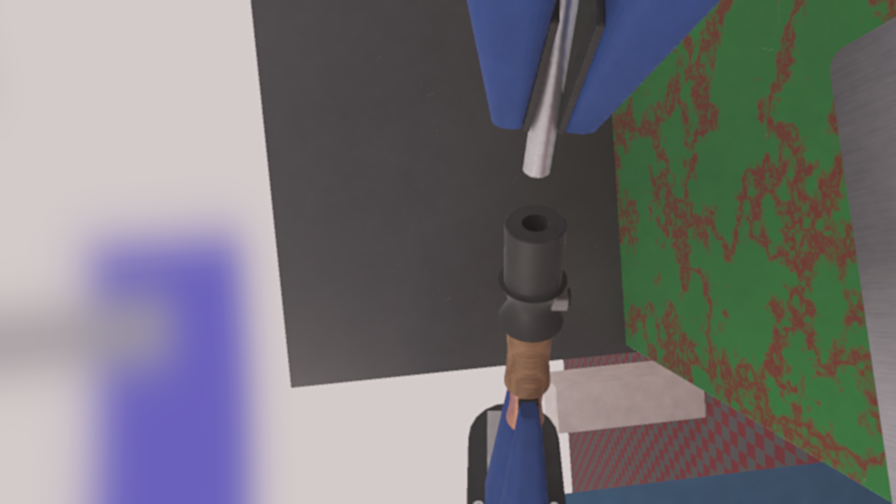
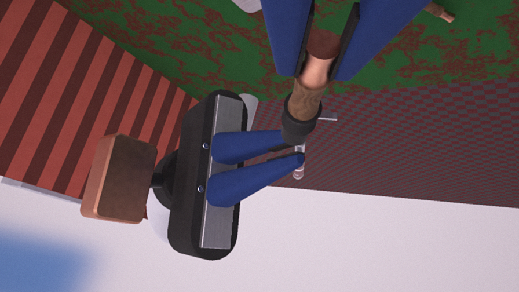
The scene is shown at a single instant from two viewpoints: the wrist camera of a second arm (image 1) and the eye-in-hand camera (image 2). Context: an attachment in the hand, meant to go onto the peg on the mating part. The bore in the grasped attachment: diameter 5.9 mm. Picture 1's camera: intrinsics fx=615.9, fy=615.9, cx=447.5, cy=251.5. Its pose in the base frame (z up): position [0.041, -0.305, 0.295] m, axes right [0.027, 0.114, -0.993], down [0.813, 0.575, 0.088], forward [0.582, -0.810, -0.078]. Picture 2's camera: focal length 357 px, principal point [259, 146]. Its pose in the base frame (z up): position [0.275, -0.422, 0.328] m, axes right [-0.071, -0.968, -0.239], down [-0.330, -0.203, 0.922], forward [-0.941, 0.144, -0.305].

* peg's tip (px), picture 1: [536, 172]
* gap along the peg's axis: 10 mm

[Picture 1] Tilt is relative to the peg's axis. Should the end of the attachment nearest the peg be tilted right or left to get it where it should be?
right
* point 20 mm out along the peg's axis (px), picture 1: [523, 251]
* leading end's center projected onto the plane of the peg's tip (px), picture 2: [294, 139]

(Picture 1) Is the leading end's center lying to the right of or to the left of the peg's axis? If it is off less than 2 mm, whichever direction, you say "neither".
neither

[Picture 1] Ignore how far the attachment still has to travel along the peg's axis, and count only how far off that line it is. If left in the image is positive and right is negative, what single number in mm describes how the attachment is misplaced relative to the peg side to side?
-2 mm

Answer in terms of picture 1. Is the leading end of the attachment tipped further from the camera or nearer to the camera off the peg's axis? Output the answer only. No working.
nearer

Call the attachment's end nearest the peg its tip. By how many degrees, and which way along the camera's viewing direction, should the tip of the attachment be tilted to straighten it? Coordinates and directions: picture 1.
7° away from the camera
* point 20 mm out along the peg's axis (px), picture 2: [301, 130]
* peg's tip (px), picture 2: [300, 141]
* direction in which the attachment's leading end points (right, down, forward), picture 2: [-0.03, 0.34, 0.94]
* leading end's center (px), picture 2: [294, 133]
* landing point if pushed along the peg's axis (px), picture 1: [542, 180]

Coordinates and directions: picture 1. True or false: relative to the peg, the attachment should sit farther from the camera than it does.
True
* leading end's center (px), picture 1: [535, 222]
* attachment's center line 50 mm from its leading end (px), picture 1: [527, 370]

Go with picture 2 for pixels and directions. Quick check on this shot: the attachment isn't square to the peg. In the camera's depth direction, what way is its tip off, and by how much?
Toward the camera, 6°

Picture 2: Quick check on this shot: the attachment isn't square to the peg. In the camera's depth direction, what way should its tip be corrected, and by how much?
Away from the camera, 6°
